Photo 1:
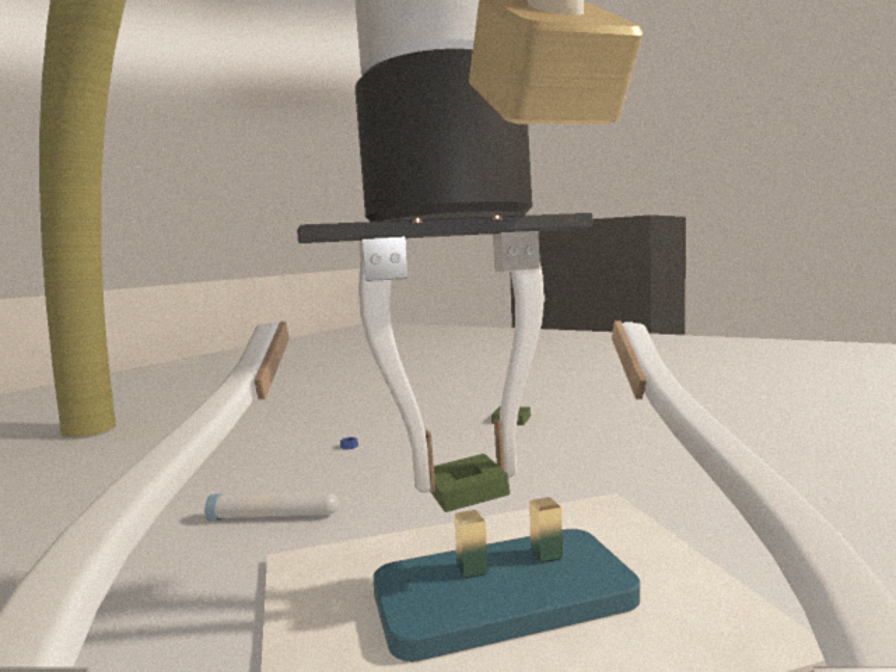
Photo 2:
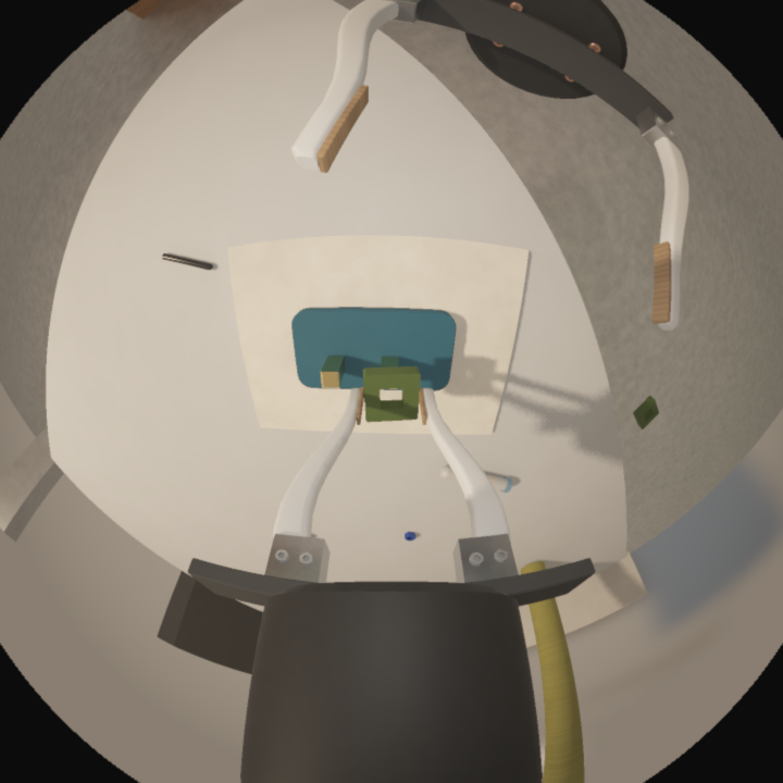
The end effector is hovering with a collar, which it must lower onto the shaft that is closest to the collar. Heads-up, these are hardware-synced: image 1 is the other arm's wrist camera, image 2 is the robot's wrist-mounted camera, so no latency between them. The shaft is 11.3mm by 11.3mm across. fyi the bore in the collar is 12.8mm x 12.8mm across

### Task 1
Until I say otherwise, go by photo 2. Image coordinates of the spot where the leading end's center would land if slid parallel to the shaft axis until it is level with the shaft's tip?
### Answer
[390, 380]
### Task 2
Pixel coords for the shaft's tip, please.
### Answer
[389, 382]
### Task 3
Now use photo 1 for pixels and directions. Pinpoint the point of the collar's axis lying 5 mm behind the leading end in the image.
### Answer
[465, 480]
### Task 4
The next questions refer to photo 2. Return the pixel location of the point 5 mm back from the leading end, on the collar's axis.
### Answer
[391, 395]
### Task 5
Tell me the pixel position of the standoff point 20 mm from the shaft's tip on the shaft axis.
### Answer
[388, 400]
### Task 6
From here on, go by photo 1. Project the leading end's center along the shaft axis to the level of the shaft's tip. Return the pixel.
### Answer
[468, 516]
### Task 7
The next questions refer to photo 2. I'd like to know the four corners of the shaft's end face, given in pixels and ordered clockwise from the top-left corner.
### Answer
[382, 375], [396, 376], [396, 388], [382, 388]
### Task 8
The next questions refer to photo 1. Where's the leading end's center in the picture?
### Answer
[467, 490]
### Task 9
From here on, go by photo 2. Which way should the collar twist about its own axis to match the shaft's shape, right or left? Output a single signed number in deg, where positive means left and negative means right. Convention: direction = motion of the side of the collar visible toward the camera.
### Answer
-2
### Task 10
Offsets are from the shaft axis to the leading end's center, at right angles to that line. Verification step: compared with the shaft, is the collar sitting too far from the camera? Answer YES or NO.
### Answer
NO
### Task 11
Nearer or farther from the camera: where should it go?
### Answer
farther
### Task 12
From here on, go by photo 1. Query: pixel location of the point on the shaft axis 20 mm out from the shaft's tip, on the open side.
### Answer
[467, 472]
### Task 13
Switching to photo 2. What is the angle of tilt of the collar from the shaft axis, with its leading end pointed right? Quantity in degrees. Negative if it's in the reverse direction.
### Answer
-5
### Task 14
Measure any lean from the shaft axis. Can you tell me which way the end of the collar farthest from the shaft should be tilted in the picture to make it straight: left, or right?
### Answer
Left
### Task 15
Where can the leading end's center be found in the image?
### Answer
[390, 390]
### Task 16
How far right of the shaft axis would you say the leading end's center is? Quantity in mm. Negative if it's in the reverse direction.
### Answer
+0.9
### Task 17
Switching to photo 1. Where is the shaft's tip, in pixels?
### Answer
[469, 514]
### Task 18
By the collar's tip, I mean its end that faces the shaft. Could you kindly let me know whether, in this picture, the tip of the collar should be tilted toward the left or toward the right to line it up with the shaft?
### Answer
The tip should be tilted toward the left.
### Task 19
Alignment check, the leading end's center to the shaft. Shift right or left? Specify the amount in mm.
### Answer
Right, 0.5 mm
